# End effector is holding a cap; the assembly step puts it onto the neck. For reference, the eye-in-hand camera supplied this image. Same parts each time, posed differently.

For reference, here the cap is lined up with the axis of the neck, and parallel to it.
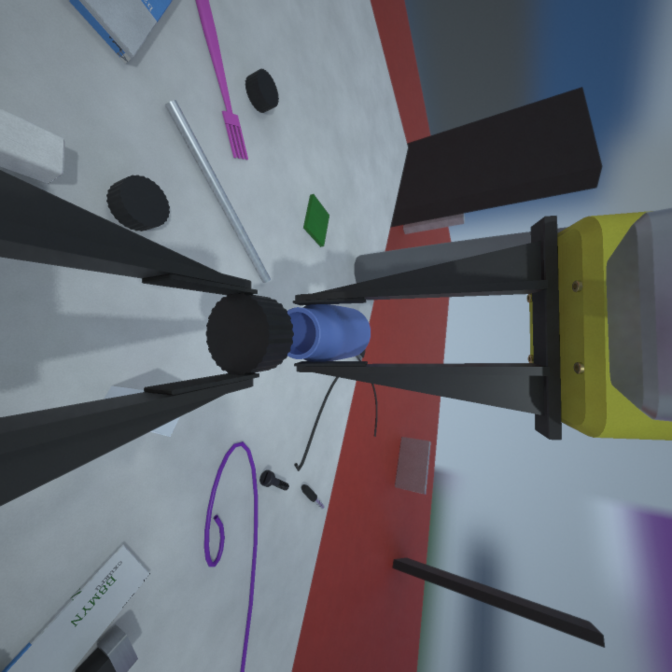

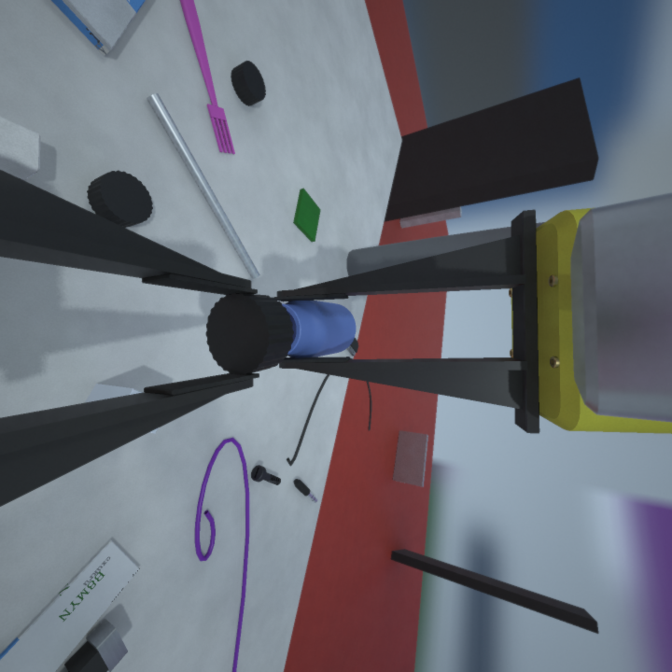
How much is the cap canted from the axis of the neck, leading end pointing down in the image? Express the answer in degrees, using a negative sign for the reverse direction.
-2.2
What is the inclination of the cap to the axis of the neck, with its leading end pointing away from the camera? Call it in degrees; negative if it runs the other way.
-0.7
